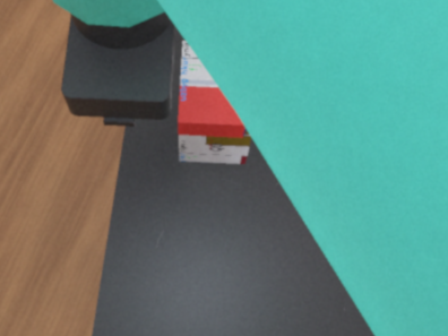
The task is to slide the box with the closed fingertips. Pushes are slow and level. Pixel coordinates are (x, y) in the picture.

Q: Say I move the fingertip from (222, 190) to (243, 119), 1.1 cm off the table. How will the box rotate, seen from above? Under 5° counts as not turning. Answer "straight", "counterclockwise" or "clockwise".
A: counterclockwise
